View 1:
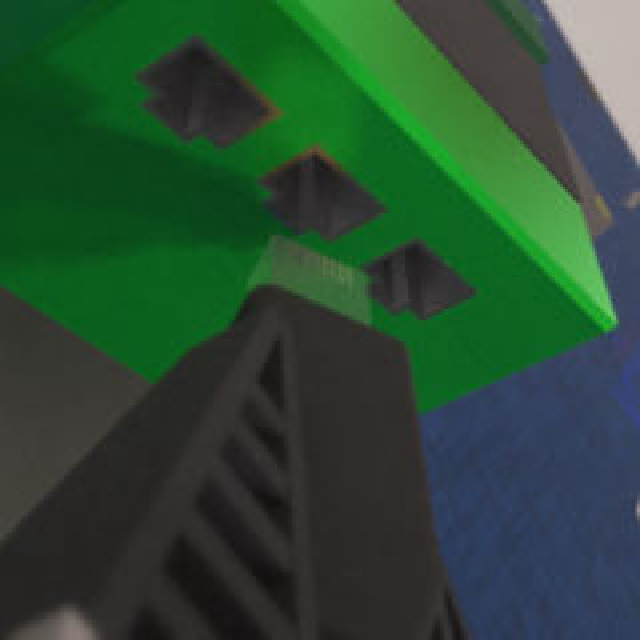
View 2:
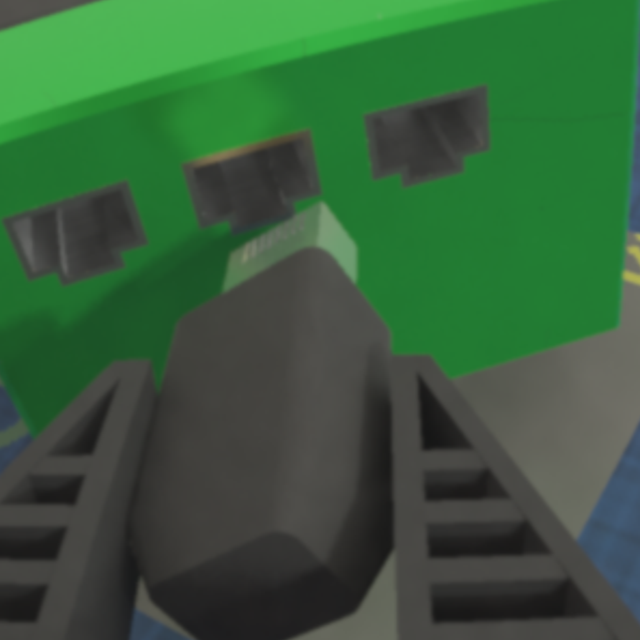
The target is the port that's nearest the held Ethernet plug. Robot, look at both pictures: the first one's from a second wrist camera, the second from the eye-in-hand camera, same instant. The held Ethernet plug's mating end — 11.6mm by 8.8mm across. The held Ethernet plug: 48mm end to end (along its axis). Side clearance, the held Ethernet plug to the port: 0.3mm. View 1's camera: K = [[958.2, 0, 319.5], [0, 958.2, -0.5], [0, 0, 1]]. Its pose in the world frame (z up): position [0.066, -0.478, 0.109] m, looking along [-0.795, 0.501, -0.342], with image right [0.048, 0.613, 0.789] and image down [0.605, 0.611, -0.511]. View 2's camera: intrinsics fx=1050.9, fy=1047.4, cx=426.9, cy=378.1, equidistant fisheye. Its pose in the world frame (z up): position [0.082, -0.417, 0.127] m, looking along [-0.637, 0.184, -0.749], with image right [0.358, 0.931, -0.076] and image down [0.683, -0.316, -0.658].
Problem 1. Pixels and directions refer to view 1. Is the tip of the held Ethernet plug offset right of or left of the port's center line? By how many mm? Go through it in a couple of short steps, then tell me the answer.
Tip at (307, 275), port at (323, 195)
Gap along the axis ≈ 8.5 mm
Pushed straight in, it lands at (306, 218)
Its miss has a component of 17.1 px left
Scale that way ≈ 8.38 px/mm
Offset = 17.1 / 8.38 = 2.0 mm
So: Left, 2.0 mm
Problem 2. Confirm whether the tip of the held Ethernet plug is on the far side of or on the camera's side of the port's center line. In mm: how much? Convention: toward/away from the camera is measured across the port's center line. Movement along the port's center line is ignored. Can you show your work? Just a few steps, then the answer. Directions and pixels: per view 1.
View 1: tip at (307, 275), port at (323, 195)
View 2: tip at (293, 248), port at (253, 179)
Let g be the gap along the axis, d the offset away from view 1's camera, and s the offset to the right in view 1
s ≈ -2.0 mm
In view 1 it looks 8.9 mm out along the axis: 0.73 g + 0.68 d + 0.01 s = 8.9
In view 2 it looks 1.6 mm across the axis (right is positive): 0.74 d + 0.67 s = 1.6
Solving: g = 8.5 mm, d = 4.0 mm
So: Far side, 4.0 mm
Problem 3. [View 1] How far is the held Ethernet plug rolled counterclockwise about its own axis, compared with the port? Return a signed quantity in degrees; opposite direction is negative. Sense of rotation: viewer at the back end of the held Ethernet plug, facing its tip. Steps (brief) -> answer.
Across its tip, its midline runs from (261, 255) to (352, 295)
Matched to the port, that would run from (275, 240) to (338, 310)
So it's rolled about 24° counterclockwise
So: 24
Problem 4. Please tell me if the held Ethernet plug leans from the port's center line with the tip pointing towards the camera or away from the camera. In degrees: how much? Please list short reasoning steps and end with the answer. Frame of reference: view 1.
If it were straight, the held Ethernet plug would be seen about 51° from end-on
It's seen about 33° from end-on
Its back end leans 51 - 33 = 18° towards the camera, so its tip points away from the camera
So: Away, 18 degrees
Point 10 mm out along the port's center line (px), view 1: (325, 263)
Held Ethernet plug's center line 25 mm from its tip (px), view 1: (305, 434)
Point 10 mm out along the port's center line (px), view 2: (272, 233)
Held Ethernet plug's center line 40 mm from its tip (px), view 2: (261, 522)
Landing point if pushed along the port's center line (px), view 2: (276, 202)
